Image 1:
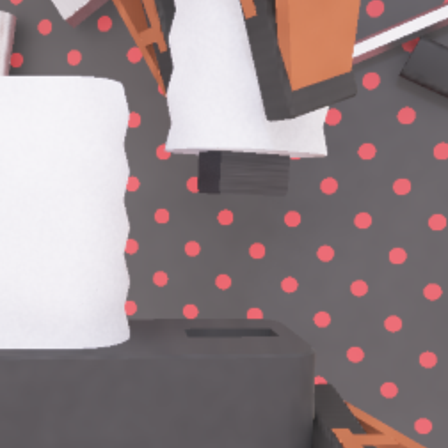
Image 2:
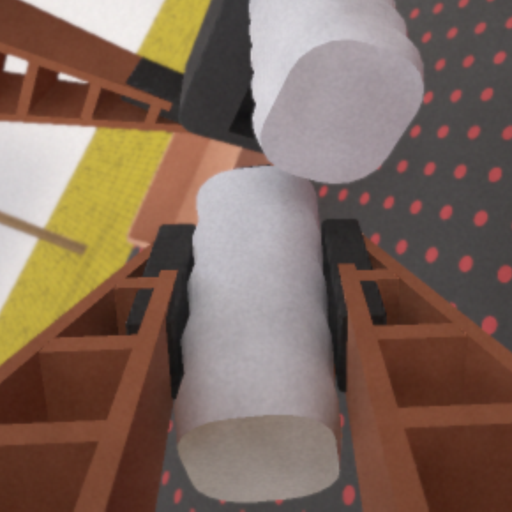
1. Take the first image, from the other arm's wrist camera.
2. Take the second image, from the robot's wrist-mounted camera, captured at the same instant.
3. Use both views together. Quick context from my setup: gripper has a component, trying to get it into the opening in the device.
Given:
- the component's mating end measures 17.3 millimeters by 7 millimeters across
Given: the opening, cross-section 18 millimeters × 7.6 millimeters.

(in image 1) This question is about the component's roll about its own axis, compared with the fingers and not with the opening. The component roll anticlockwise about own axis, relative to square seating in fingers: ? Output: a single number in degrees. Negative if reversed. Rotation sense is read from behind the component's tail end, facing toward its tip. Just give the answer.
6
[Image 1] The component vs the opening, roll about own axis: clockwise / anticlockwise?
Anticlockwise
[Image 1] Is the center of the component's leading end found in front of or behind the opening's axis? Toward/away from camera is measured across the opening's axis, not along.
Behind
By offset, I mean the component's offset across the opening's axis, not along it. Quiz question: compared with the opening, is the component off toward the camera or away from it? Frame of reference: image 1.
Away from it
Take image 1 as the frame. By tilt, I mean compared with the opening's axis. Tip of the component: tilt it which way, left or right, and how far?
2° to the right
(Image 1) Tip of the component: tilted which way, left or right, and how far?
2° to the left
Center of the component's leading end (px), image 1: [242, 194]
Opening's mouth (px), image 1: [230, 332]
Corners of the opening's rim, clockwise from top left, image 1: [184, 328], [270, 328], [279, 336], [188, 337]
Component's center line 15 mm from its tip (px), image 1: [247, 117]
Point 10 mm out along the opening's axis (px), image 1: [231, 283]
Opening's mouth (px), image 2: [254, 109]
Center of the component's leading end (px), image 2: [259, 192]
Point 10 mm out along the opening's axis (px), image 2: [255, 133]
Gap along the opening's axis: 27.7 mm
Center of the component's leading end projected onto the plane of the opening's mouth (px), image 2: [256, 118]
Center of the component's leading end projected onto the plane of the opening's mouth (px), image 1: [240, 330]
